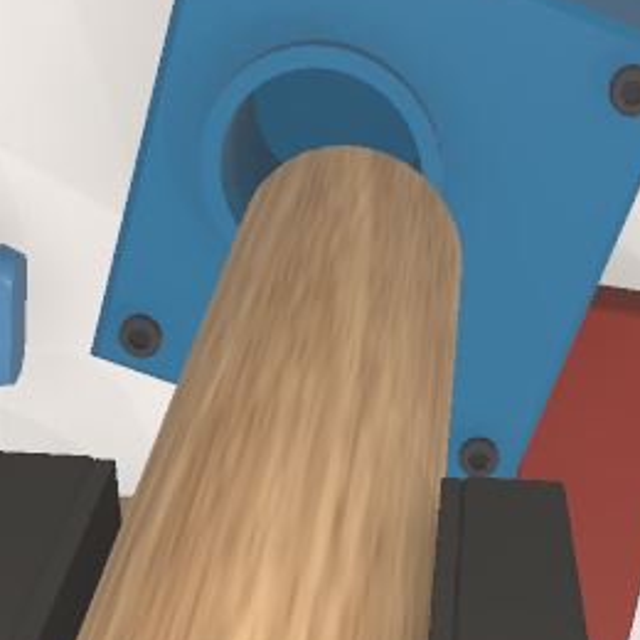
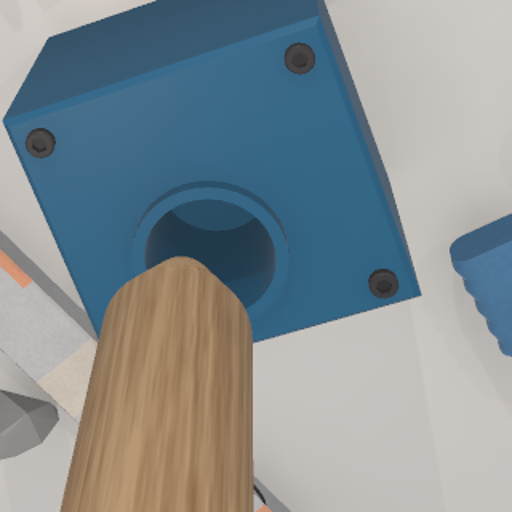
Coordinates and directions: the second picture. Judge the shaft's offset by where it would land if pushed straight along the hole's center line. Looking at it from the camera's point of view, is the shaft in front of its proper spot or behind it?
front

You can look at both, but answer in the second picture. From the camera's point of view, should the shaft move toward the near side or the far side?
Toward the far side.

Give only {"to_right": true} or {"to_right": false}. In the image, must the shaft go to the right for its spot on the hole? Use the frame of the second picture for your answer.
{"to_right": true}
